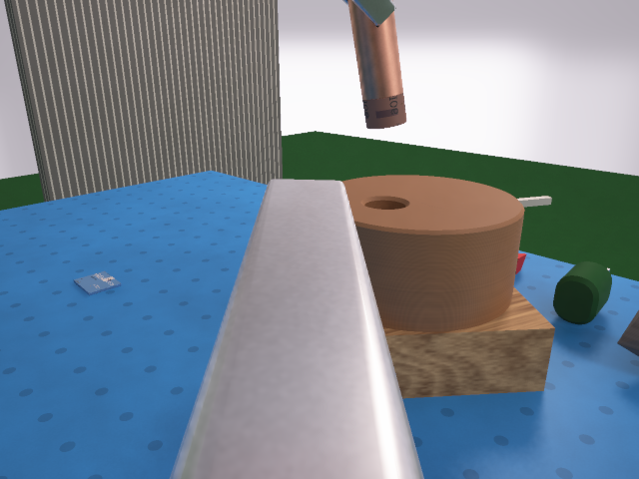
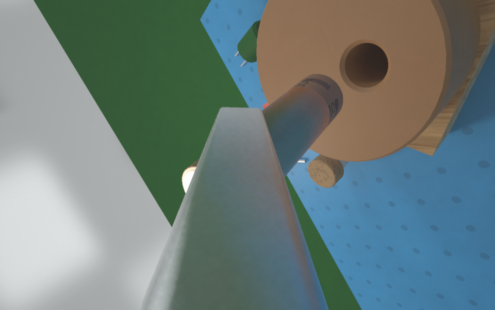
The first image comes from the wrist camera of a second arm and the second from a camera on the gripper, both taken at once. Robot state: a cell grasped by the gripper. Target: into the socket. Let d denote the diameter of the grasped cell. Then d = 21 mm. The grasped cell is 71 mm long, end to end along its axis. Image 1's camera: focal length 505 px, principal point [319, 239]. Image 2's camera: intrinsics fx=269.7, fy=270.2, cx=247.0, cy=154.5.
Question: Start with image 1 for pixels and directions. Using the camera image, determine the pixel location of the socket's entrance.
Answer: [385, 202]
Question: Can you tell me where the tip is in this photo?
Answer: [386, 124]
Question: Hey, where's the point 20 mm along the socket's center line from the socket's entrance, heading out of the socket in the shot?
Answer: [386, 166]
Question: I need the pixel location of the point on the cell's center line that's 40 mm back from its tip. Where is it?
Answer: [375, 43]
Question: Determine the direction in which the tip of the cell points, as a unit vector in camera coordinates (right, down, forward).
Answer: [0.18, 0.92, 0.36]
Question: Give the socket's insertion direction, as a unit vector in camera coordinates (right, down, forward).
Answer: [0.00, 0.94, 0.35]
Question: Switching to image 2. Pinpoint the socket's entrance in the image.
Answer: [363, 67]
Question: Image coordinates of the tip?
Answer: [318, 98]
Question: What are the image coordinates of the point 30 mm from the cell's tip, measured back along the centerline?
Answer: [284, 130]
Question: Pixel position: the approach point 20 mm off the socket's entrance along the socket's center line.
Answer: [343, 78]
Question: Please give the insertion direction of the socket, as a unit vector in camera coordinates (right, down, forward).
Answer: [0.70, -0.45, 0.55]
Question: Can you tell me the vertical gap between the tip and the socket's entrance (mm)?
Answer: 41.1 mm
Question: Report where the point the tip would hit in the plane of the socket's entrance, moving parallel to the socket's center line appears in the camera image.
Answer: [363, 70]
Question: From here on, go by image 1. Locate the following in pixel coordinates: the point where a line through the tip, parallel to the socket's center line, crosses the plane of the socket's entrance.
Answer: [383, 201]
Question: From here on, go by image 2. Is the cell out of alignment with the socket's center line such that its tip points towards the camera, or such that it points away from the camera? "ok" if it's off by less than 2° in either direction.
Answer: Away
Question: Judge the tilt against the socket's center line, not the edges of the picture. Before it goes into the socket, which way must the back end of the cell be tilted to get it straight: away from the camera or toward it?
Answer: The back end must be tilted 8° away from the camera.
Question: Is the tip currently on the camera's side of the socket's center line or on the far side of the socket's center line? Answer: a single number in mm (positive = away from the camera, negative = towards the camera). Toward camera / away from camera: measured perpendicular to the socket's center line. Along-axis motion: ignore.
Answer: 0.7
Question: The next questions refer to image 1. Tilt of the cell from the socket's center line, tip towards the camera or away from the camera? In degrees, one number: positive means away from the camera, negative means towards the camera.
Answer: 2
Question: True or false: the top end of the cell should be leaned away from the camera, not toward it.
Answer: True
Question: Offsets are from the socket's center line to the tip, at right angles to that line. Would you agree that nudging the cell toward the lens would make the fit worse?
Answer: No
